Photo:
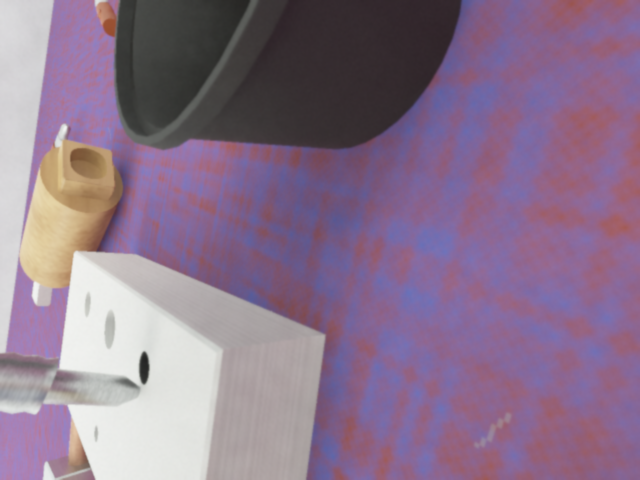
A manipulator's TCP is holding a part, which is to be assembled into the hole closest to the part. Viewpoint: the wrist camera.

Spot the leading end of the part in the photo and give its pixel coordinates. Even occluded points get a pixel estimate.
[137, 392]
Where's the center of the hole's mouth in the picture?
[143, 367]
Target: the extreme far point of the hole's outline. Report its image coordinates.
[138, 368]
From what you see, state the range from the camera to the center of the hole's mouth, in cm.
7.4 cm
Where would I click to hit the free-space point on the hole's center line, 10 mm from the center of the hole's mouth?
[77, 378]
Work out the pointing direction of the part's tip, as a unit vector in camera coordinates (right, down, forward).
[0.69, 0.36, 0.63]
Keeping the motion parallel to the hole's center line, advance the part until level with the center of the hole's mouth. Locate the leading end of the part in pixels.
[140, 391]
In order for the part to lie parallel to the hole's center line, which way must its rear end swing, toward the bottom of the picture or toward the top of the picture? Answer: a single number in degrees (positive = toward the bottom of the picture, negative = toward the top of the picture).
+15
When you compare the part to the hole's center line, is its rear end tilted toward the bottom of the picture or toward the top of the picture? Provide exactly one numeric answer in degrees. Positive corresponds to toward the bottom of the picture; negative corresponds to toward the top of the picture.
-15
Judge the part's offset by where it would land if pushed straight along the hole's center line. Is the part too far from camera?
Yes
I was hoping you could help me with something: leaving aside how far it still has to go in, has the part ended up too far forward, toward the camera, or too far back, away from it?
back
